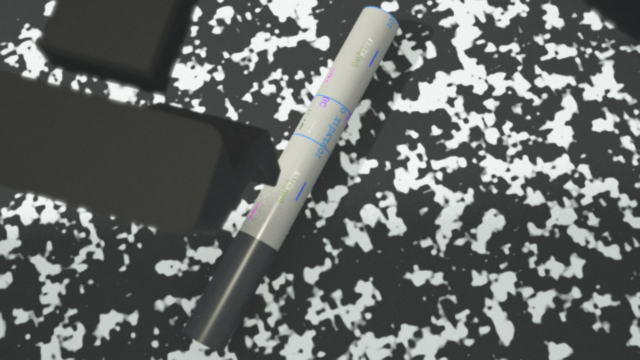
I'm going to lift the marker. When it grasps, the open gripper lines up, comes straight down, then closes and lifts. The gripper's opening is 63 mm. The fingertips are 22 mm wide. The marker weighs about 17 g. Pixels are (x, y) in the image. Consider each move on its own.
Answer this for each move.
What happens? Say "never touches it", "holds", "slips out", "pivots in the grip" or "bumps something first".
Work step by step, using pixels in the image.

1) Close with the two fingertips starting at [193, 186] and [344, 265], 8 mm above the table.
Way in: clear.
The fingers overlap it by 8 mm from their tips.
Width at the pads: 15 mm
Once gripped, the pads press on it head-on.
Weight: about 17 g
Center of mass: [296, 171], 25 mm horizontally from the middle of where it's gripped
The pads can hold that.
Answer: holds

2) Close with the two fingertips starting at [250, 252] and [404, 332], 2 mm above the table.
Way in: a finger hits the marker at [231, 273].
Answer: bumps something first

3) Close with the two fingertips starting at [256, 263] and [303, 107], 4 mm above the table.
Way in: a finger hits the marker at [238, 269].
Answer: bumps something first

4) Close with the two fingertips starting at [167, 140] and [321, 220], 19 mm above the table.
Way in: clear.
Between the pads: nothing. They close 3 mm short of it.
Answer: never touches it
